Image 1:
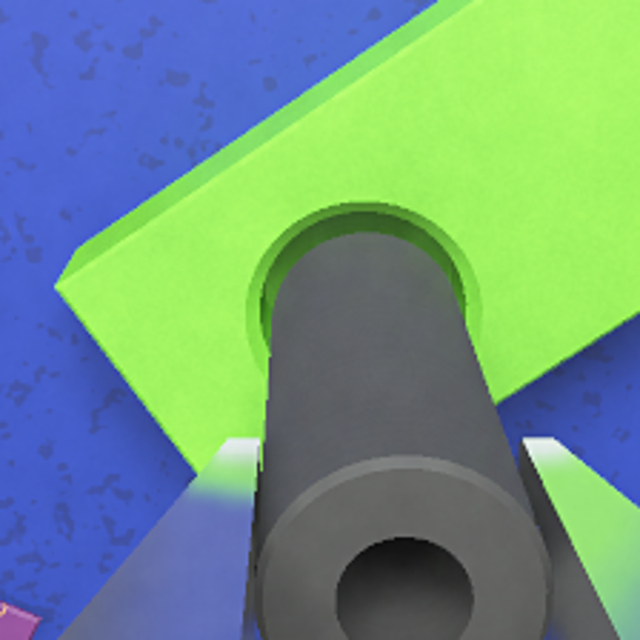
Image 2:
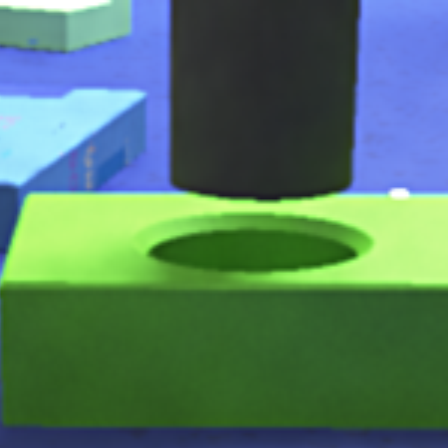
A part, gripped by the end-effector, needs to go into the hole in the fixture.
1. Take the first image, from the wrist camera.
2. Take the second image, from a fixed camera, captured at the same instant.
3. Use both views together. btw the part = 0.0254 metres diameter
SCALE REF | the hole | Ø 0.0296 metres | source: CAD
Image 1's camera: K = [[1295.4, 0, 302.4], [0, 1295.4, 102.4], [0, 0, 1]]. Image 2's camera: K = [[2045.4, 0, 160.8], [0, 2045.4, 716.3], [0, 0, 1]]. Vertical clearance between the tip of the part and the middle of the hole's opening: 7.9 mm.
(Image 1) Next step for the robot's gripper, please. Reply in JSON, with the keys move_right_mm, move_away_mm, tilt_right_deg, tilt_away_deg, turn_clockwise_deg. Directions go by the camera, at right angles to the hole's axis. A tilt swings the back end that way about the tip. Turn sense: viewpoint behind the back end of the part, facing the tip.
{"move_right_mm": -0.2, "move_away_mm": 1.8, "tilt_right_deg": 0, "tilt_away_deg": 0, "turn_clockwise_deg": 0}
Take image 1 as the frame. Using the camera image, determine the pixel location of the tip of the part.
(365, 323)
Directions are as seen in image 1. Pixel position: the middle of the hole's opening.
(363, 316)
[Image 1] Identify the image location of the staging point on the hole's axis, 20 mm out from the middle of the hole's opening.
(370, 370)
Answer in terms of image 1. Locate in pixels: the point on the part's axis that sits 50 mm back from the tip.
(390, 500)
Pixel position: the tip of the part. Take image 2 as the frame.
(260, 181)
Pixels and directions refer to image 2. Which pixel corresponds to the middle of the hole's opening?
(252, 240)
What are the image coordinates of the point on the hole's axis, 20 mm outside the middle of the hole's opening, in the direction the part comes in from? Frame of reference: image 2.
(255, 92)
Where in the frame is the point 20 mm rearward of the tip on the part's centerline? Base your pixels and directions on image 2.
(264, 29)
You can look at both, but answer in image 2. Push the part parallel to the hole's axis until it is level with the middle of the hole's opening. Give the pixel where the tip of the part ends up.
(259, 238)
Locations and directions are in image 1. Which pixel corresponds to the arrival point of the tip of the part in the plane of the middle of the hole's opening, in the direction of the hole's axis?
(363, 303)
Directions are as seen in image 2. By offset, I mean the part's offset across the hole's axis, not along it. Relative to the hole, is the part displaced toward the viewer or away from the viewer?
Away from the viewer
